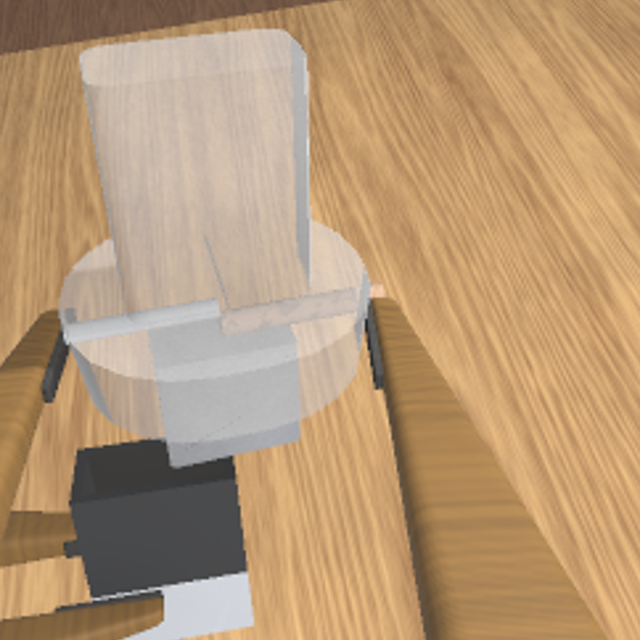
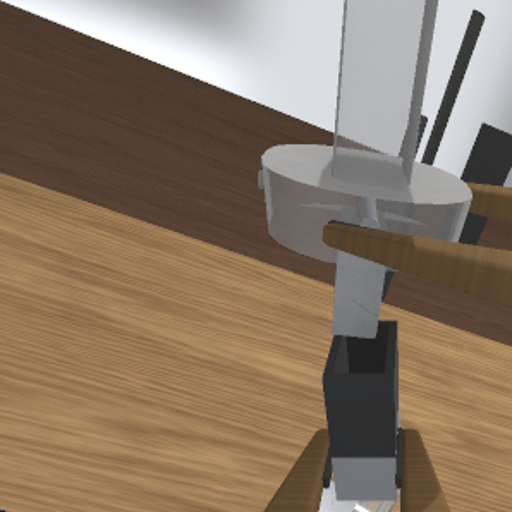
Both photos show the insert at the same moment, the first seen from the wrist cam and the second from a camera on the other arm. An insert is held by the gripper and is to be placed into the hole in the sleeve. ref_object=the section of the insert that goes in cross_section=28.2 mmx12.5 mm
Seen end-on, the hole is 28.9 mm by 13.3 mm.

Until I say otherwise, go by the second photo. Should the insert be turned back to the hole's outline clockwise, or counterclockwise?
clockwise
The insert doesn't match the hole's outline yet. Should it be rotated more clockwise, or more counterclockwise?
It should be rotated more clockwise.
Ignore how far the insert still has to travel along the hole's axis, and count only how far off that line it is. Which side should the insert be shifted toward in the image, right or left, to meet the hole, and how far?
Right, 2.2 mm
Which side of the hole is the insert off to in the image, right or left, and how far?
Left, 2.2 mm
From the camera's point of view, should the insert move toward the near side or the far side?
Toward the near side.
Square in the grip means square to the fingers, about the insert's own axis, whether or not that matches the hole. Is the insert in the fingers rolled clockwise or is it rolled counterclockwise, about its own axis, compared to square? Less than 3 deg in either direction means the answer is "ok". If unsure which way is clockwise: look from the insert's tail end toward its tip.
counterclockwise
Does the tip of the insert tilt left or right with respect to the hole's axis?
left
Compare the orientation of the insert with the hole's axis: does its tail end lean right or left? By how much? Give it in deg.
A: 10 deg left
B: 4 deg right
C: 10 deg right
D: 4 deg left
C
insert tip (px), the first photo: (231,434)
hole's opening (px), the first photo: (153,463)
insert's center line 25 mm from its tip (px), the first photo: (222,348)
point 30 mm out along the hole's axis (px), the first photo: (132,342)
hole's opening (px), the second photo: (363,346)
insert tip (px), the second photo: (353,316)
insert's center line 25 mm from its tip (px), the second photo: (362,233)
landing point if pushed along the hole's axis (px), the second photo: (353,320)
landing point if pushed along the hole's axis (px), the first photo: (232,439)
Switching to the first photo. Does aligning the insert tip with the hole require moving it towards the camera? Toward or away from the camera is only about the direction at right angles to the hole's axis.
yes
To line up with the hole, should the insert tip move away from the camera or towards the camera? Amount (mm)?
3.5 mm towards
